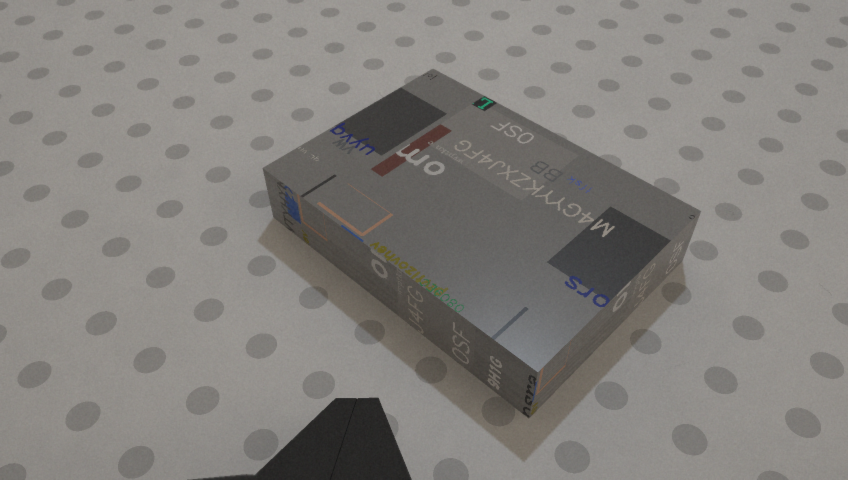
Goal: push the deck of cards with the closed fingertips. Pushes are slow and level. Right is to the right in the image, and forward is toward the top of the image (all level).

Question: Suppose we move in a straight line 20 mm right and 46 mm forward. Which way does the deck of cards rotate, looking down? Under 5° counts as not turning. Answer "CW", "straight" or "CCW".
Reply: straight

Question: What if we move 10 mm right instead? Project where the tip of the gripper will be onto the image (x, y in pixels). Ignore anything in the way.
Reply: [403, 419]
